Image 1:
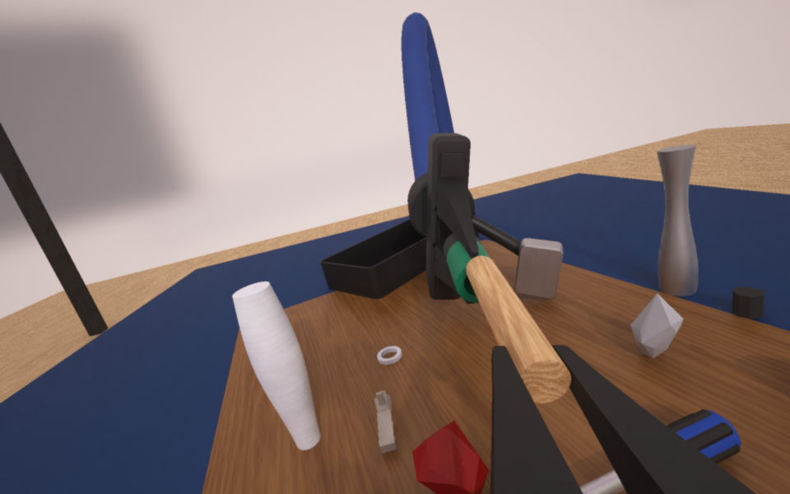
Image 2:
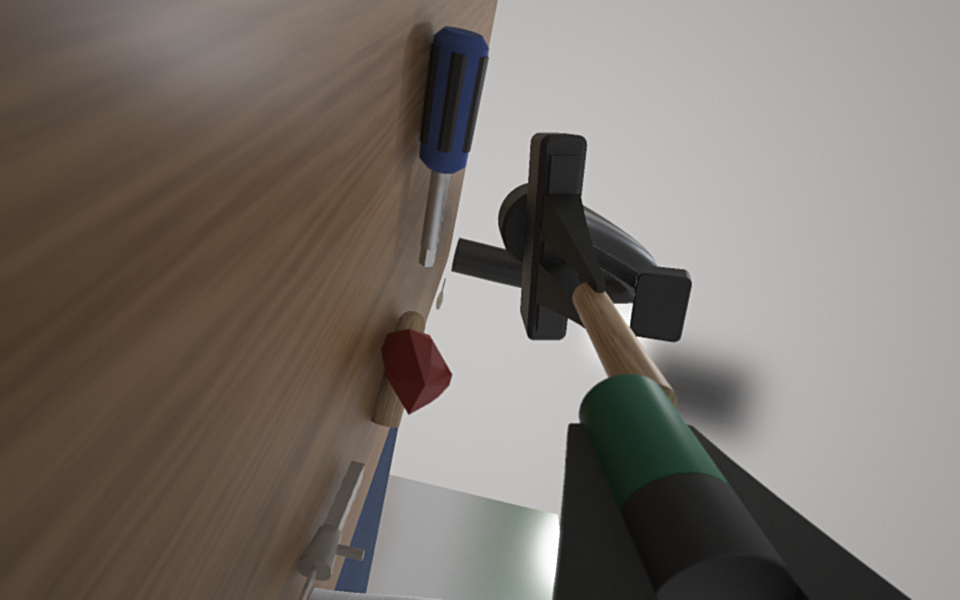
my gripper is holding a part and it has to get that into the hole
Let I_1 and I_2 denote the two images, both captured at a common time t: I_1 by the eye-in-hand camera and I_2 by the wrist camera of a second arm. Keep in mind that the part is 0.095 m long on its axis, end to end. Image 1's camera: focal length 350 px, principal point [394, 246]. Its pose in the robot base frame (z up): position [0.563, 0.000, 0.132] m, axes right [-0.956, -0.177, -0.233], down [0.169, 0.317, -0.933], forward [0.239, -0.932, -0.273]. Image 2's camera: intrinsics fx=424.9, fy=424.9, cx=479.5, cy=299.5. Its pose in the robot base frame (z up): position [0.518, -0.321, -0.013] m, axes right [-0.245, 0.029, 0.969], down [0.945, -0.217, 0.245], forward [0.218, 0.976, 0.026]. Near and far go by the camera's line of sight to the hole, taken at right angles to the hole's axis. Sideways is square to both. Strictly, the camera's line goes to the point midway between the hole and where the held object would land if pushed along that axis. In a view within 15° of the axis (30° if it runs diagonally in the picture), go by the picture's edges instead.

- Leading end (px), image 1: [480, 269]
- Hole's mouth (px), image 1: [478, 283]
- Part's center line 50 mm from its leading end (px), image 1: [504, 312]
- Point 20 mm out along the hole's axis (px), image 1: [486, 299]
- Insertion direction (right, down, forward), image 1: [0.00, -0.36, 0.93]
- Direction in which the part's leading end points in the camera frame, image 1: [0.02, -0.32, 0.95]
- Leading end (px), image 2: [650, 406]
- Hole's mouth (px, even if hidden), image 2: [622, 410]
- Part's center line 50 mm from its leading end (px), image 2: [610, 335]
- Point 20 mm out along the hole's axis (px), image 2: [604, 375]
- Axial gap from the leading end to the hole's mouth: 2 mm
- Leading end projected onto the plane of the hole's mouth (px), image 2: [653, 410]
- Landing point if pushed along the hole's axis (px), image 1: [479, 267]
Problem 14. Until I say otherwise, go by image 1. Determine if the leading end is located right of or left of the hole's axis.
Right
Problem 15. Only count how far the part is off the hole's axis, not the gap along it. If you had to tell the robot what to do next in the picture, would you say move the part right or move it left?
I'd say move it left.
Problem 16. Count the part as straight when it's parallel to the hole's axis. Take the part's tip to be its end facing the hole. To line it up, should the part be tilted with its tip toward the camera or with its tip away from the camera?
Tilt it 2.4° with its tip toward the camera.
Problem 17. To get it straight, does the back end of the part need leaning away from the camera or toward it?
Away from the camera
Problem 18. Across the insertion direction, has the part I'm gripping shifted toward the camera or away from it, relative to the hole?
It has shifted toward the camera.
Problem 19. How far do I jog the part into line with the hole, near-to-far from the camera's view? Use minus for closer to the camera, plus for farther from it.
+9 mm
